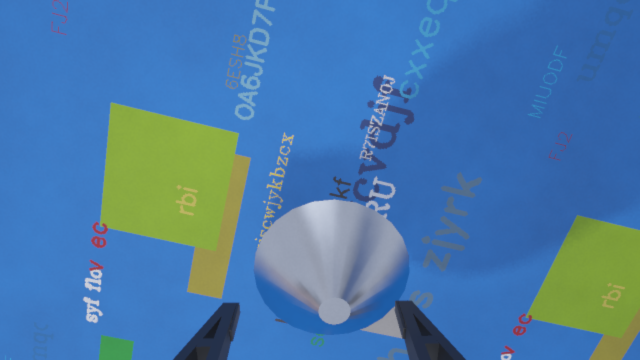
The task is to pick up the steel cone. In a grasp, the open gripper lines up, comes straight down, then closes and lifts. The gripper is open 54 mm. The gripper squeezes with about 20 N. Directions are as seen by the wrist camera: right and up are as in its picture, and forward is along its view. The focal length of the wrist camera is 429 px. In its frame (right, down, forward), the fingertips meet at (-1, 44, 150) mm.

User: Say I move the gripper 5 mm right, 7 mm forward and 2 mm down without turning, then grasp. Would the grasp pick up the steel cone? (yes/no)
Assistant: no

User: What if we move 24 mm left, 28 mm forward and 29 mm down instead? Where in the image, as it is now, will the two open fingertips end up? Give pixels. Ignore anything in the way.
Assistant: (194, 357) and (325, 355)

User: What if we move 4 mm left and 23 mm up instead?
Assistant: (228, 242) and (383, 240)

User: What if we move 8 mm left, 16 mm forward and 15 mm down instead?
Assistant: (226, 334) and (366, 333)

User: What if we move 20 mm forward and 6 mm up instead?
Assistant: (249, 277) and (386, 276)

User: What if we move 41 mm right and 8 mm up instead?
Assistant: (358, 283) and (513, 281)
